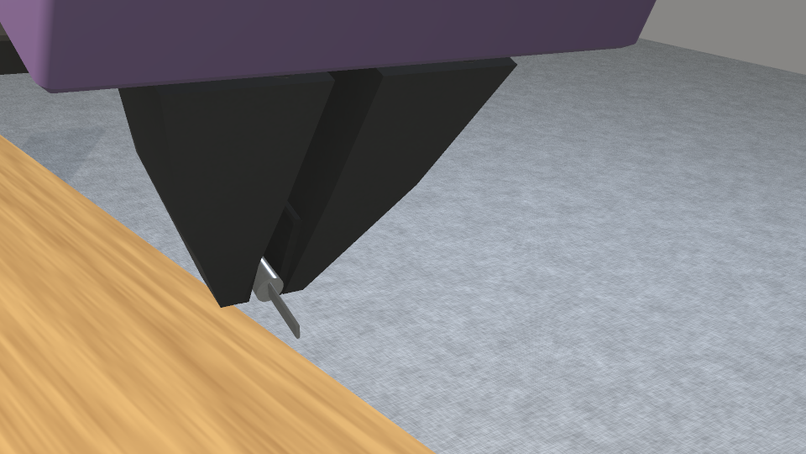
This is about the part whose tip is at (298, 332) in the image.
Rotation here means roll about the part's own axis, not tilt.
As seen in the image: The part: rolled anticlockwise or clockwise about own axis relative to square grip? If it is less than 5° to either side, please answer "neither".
anticlockwise
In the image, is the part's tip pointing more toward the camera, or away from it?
toward
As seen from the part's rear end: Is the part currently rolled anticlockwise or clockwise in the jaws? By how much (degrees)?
clockwise, 16°
